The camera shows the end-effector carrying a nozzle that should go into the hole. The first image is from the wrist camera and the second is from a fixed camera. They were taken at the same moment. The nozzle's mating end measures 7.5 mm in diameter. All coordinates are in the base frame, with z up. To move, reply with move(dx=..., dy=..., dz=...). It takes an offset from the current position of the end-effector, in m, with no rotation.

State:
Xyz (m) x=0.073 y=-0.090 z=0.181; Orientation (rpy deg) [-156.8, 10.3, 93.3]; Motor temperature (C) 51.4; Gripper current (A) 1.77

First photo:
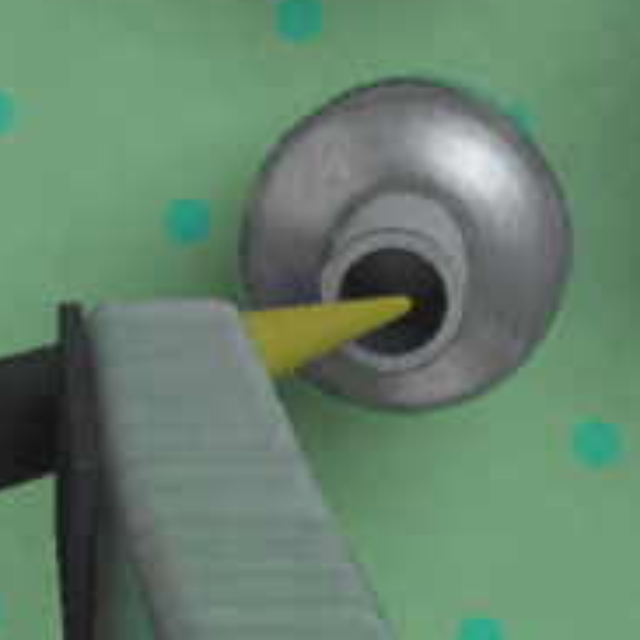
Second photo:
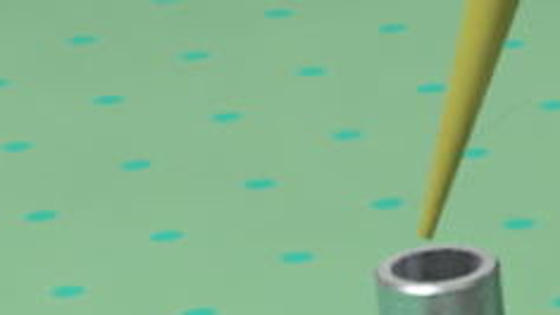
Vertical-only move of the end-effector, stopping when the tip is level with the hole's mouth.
move(dx=0.000, dy=0.000, dz=-0.003)
